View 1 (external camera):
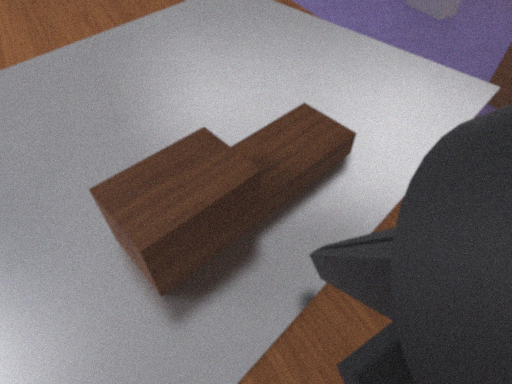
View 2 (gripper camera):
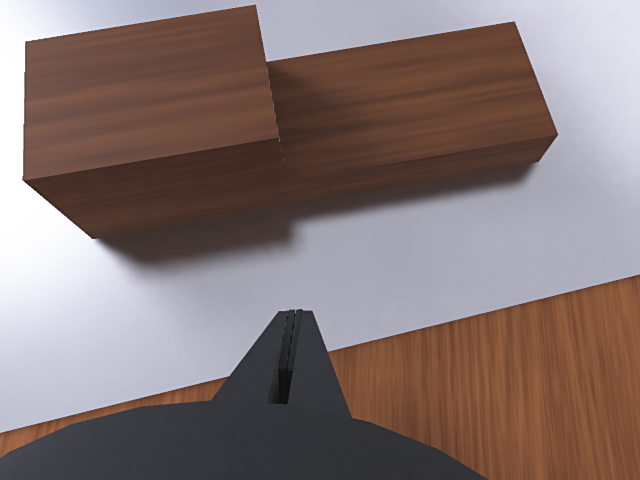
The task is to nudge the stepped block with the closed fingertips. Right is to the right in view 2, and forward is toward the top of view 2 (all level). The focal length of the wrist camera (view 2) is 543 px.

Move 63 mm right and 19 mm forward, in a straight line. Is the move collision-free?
Yes
